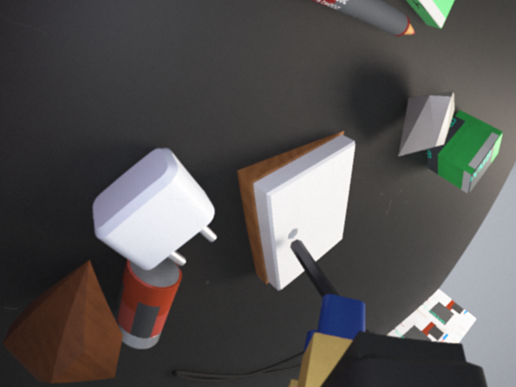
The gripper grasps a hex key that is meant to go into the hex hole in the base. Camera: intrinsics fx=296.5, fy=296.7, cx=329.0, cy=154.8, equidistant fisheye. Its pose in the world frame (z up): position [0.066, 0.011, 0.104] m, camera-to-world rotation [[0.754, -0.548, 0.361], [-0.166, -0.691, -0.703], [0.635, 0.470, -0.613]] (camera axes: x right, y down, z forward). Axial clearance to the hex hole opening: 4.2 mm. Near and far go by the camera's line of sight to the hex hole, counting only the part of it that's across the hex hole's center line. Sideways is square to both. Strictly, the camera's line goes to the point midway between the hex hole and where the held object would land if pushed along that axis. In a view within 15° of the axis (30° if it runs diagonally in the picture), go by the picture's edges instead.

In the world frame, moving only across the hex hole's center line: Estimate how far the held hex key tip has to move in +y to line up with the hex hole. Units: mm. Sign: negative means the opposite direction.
1
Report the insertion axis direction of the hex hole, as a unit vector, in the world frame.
[-0.15, 0.05, -0.99]
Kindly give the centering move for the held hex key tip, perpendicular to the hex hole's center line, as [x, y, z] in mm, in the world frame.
[2.8, 1.3, -0.4]
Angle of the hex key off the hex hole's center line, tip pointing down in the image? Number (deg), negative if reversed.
-14.7
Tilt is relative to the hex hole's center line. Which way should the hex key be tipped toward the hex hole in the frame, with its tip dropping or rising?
dropping
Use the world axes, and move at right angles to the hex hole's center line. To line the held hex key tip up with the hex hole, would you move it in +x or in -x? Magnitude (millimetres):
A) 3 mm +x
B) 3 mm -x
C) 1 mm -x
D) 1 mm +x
A
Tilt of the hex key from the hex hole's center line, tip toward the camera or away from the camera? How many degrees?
away, 12.9°
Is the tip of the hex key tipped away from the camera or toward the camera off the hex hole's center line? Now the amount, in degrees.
away, 12.9°
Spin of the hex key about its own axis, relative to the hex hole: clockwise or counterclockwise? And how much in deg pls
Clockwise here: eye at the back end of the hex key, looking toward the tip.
Can't tell exactly from this view: somewhere between 38.0° clockwise and 3.0° clockwise. I'd look again from closer, or from another side.
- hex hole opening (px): [292, 234]
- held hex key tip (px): [295, 243]
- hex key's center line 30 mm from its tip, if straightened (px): [339, 277]
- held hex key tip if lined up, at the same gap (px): [298, 238]
